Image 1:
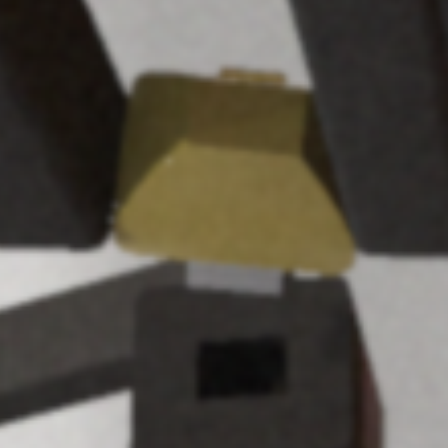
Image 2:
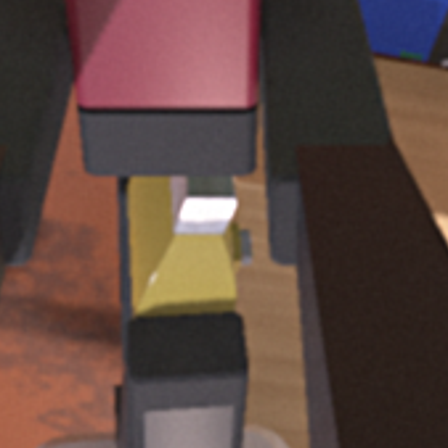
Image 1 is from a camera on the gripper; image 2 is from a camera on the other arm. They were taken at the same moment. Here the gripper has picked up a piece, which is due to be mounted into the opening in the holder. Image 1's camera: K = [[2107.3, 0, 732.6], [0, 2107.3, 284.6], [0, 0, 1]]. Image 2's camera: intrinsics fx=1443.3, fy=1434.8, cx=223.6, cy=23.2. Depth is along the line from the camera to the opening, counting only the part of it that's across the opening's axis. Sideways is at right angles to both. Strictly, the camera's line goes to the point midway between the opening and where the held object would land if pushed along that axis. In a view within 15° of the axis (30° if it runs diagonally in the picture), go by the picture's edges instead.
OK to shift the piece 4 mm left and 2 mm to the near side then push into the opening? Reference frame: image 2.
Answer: Not yet. Tilt the piece's back end 10° right and 12° to the near side, pivoting on its leading end. Roll it 5° counterclockwise, as seen from its back end. Then make that move, and guide it straight in.

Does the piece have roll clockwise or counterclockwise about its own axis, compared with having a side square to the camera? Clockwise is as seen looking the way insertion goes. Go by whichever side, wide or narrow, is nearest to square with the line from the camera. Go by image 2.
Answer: clockwise

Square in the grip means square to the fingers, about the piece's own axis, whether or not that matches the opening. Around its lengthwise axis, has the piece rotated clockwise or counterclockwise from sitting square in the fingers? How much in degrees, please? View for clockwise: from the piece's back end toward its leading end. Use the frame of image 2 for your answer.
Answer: clockwise, 1°
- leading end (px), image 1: [236, 259]
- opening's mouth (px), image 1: [241, 366]
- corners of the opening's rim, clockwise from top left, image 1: [198, 340], [286, 334], [285, 393], [196, 399]
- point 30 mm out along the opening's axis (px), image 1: [175, 202]
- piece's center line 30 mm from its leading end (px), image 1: [246, 132]
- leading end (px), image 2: [209, 170]
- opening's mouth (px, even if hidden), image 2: [172, 104]
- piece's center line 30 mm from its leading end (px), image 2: [169, 276]
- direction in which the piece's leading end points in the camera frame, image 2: [0.18, -0.55, -0.82]
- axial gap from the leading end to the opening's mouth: 13 mm
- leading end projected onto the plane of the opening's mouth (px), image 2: [208, 92]
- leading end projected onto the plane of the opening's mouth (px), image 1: [261, 327]
